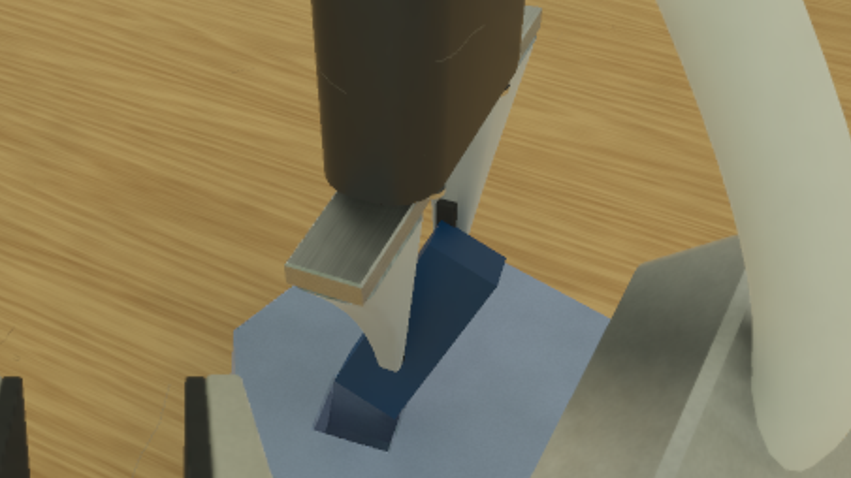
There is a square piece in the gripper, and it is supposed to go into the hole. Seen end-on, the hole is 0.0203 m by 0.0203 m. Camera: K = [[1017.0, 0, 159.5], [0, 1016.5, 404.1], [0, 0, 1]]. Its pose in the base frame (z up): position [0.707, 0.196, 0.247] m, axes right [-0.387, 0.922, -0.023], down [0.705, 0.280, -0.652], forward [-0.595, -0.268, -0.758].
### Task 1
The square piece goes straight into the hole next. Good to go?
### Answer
No. Swing the square piece's top 21° to the left and 15° nearer to the camera, pivoting on its leading end. Turn it 4° anticlockwise, as seen from its top. Move the square piece 1 mm to the left and 2 mm nearer to the camera. Then slide it straight in.

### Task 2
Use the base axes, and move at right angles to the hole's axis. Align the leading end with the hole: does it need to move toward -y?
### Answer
yes

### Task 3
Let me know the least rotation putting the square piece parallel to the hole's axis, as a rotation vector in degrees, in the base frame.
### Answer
[19, 16, 0]

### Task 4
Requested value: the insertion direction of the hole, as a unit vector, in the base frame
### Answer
[0.00, 0.00, -1.00]

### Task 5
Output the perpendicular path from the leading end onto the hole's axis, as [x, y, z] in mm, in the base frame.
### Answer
[2.4, -1.2, 0.0]

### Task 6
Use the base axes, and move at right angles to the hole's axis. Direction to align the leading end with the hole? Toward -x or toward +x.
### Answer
+x
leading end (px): (372, 383)
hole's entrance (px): (360, 412)
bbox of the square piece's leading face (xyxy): [334, 350, 408, 419]
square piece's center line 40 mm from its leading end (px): (456, 267)
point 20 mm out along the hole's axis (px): (370, 362)
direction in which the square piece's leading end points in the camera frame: [-0.39, 0.69, 0.61]
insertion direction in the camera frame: [0.02, 0.65, 0.76]
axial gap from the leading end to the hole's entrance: 10 mm
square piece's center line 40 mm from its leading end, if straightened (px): (395, 271)
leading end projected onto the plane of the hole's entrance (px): (367, 407)
